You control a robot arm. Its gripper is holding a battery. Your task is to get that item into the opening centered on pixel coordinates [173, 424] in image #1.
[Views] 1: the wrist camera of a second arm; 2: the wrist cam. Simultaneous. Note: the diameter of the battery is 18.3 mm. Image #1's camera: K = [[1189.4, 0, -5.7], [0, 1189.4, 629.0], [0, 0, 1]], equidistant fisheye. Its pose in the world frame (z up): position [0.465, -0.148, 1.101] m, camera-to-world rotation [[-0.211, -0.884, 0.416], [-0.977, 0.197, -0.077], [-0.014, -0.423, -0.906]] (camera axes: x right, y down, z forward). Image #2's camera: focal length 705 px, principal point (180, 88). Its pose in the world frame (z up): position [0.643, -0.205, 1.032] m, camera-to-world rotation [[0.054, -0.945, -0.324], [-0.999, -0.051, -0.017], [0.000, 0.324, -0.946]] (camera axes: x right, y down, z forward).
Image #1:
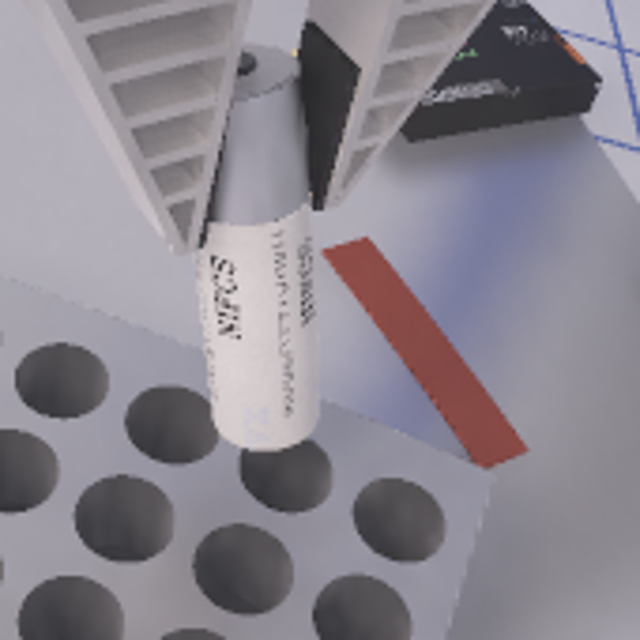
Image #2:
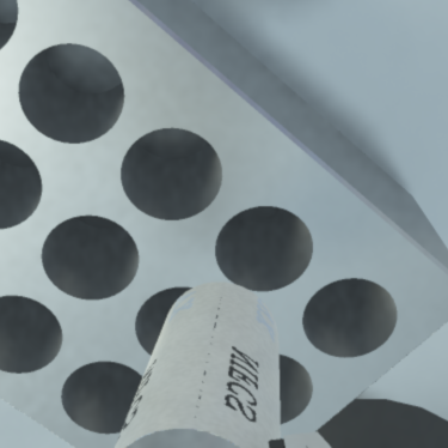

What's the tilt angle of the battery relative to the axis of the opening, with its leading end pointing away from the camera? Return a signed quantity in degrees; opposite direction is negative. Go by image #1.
-9.7
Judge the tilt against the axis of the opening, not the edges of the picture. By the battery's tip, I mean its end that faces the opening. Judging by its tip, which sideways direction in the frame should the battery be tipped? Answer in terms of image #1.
Left
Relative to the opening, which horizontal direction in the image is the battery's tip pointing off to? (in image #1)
Right
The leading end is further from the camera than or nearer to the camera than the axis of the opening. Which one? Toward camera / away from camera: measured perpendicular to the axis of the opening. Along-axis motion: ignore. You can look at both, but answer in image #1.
nearer
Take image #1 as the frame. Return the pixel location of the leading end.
(266, 415)
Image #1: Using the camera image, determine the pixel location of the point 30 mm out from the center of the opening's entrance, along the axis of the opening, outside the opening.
(192, 324)
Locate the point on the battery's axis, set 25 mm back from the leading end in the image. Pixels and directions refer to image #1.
(257, 297)
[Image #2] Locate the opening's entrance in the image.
(171, 175)
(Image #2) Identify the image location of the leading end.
(220, 337)
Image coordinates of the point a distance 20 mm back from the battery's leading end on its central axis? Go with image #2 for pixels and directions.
(209, 398)
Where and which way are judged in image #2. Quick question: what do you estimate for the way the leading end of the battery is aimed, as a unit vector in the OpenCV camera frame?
[0.13, -0.05, 0.99]
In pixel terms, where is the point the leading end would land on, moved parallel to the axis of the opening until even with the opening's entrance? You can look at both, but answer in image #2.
(214, 256)
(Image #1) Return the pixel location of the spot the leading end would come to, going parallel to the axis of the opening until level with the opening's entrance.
(243, 487)
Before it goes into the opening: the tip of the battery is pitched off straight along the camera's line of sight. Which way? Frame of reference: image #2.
Away from the lens
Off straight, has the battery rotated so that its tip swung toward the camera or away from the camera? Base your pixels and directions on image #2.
Away from the camera
